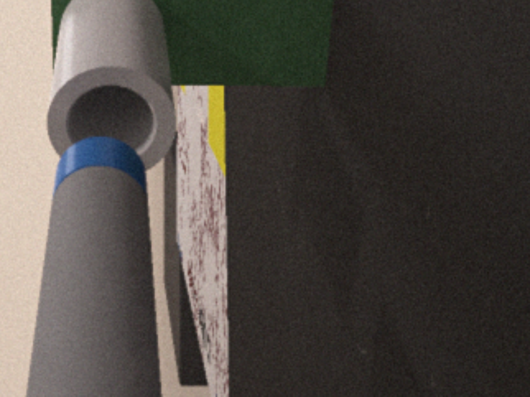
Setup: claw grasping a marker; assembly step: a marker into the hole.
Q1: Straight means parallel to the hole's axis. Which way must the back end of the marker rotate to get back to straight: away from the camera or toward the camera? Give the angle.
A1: Away from the camera, 4.5°

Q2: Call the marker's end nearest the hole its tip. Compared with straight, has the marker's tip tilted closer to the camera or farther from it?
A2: Farther from the camera.

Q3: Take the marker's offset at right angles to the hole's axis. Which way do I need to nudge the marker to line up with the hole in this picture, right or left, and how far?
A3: Right, 1.8 mm

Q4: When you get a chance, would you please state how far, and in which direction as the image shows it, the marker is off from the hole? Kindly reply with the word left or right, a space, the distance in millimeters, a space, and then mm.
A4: left 1.8 mm

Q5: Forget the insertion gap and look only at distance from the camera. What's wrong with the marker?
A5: Too far from the camera.

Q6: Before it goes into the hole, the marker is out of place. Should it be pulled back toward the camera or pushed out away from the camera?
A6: Pulled back

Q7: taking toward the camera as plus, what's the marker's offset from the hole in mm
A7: -1.1 mm
